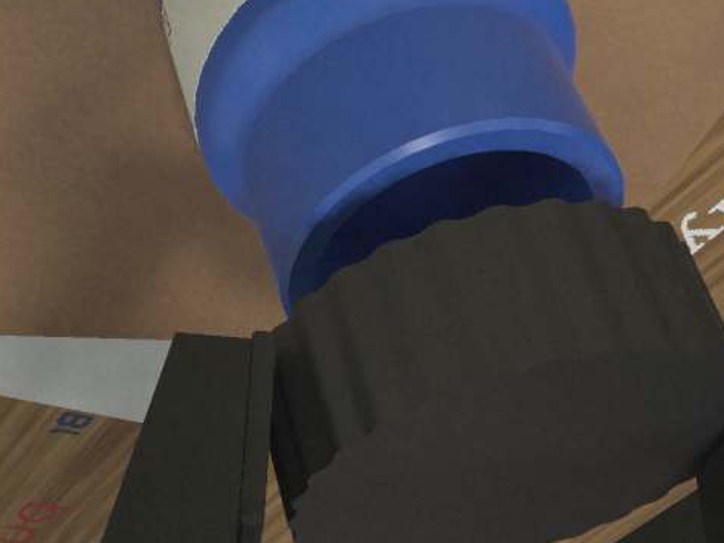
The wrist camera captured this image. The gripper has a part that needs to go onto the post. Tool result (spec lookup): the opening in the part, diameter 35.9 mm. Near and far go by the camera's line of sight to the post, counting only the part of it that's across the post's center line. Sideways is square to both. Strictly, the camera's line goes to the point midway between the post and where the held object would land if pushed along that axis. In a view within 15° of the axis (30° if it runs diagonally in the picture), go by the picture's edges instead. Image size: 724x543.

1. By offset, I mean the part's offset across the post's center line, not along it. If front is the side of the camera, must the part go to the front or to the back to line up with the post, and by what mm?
To the back, 2.4 mm.

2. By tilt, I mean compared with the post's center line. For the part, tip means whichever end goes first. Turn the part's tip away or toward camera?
away

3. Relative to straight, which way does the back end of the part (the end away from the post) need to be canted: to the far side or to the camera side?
Camera side

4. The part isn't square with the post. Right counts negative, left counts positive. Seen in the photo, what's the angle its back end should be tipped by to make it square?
-3°
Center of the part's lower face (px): x=469, y=340
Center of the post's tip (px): x=453, y=257
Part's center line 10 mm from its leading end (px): x=501, y=433
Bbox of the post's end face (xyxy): [288, 129, 619, 361]
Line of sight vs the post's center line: 54°
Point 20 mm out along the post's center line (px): x=523, y=421
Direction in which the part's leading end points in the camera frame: [-0.19, -0.86, 0.48]
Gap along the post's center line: 11.2 mm
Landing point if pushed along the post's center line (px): x=432, y=251
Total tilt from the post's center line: 5°
